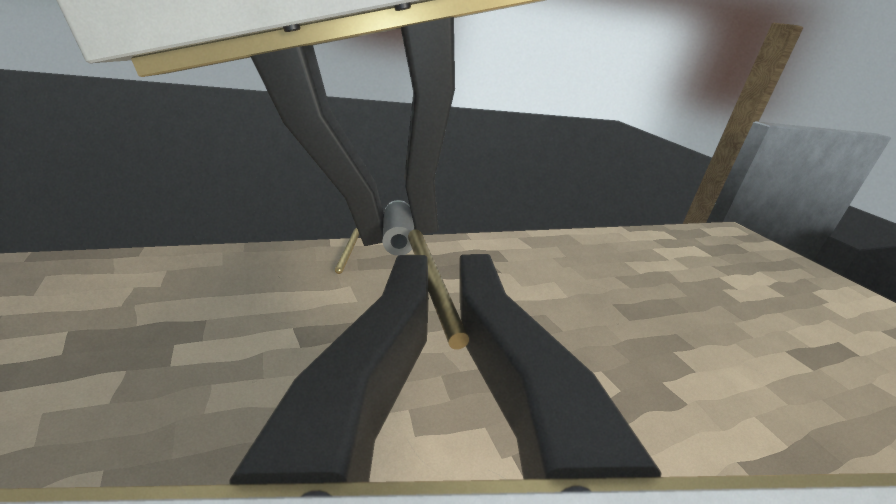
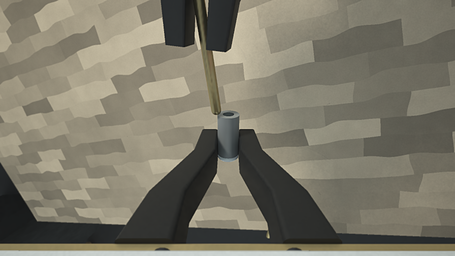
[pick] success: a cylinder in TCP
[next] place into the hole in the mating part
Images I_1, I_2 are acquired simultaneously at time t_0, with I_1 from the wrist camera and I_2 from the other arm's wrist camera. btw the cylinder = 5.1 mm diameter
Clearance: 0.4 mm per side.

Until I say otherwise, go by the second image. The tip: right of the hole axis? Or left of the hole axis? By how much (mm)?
5.9 mm left
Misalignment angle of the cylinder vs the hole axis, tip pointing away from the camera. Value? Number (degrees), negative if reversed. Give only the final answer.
-2.4
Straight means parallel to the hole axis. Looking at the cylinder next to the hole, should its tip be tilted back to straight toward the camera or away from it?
Its tip should be tilted back away from the camera.
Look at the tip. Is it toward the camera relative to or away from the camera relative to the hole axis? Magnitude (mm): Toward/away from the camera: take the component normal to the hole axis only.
2.0 mm toward
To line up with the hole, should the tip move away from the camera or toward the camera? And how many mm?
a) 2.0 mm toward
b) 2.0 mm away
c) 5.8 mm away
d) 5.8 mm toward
b
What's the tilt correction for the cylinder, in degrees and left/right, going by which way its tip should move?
7.9° left
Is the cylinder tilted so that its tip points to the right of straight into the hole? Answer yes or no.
yes
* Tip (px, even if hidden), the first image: (414, 233)
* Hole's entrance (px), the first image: (398, 241)
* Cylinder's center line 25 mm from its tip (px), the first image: (428, 269)
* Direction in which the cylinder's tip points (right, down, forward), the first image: [-0.25, -0.47, 0.85]
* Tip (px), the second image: (216, 114)
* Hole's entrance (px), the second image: (228, 114)
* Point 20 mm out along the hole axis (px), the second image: (228, 75)
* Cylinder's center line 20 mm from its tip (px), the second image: (210, 75)
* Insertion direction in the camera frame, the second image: [-0.01, 0.91, 0.41]
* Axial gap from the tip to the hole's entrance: 0.5 mm
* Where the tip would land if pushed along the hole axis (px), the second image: (216, 115)
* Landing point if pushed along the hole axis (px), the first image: (414, 232)
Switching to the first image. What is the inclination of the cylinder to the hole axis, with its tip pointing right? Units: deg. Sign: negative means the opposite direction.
-8.2
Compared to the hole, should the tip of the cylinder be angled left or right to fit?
Right.
